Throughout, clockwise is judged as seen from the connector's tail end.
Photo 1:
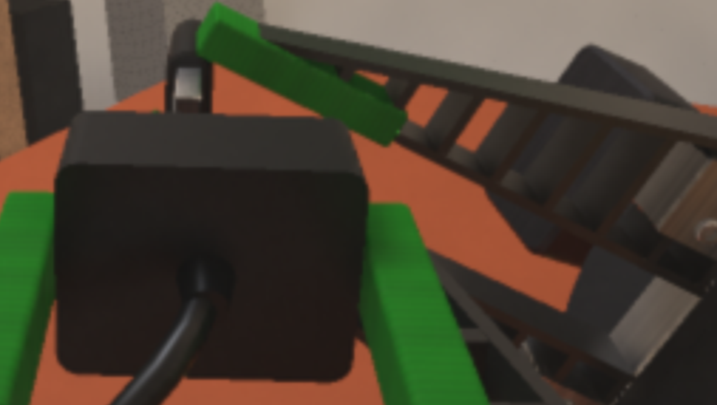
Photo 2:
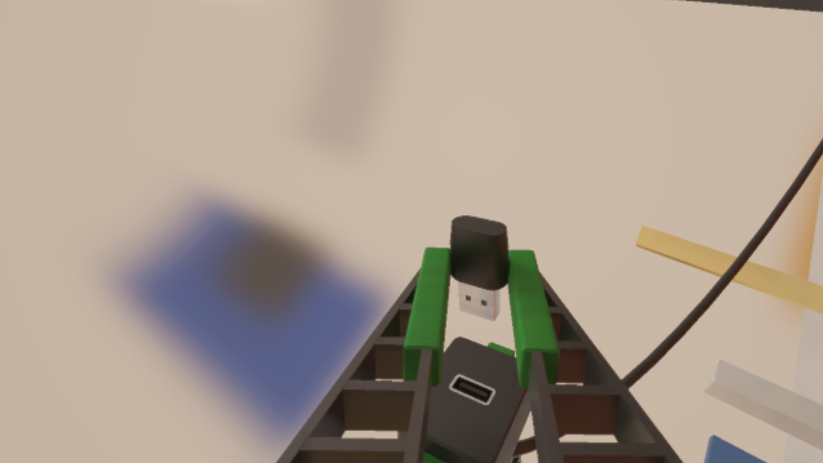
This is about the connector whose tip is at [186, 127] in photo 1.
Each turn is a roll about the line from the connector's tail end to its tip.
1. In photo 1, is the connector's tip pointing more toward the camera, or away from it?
toward

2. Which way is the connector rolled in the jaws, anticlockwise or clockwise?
clockwise
